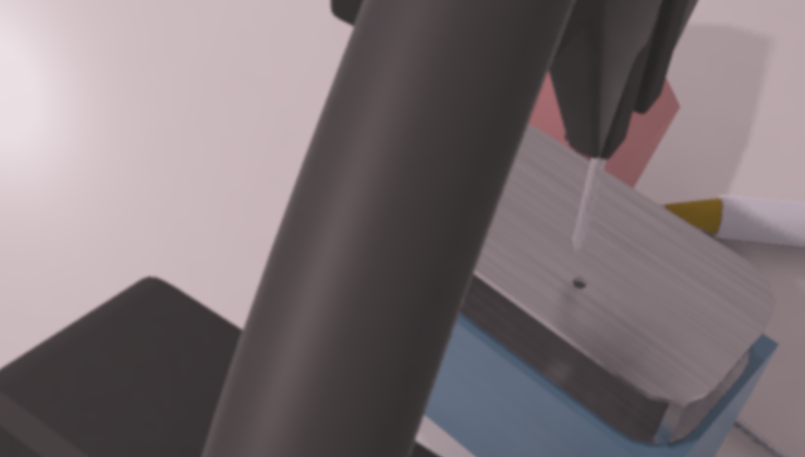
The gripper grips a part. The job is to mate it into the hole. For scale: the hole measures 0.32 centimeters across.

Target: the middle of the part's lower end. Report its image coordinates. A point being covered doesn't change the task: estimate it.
(576, 252)
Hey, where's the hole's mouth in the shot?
(580, 282)
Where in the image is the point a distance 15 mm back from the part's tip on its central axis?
(587, 208)
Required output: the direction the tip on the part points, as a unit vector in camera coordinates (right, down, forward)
[0.03, 0.59, 0.81]
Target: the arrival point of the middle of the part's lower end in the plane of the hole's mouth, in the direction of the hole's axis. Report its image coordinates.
(572, 268)
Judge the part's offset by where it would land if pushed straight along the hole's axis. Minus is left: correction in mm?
2.2 mm
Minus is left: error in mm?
-2.2 mm
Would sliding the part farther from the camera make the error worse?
Yes
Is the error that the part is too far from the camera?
Yes
